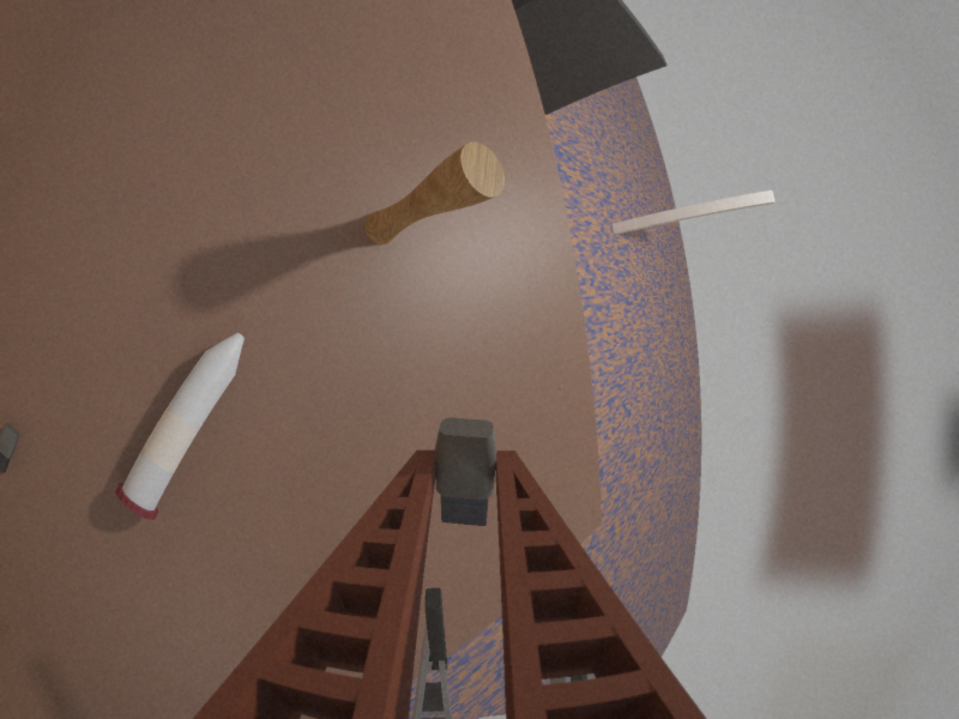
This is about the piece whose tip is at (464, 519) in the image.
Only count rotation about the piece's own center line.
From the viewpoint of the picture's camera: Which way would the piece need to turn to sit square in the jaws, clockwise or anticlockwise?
anticlockwise
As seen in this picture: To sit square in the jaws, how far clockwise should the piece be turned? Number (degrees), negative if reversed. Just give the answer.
-4.4
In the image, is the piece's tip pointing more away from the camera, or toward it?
away
